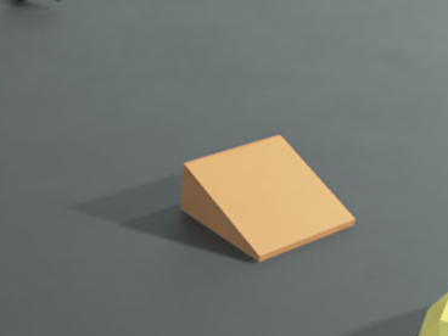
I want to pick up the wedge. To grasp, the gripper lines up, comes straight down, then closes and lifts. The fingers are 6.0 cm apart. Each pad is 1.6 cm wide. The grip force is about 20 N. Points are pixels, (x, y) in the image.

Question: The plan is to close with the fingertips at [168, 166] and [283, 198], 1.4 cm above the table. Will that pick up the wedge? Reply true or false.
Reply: false
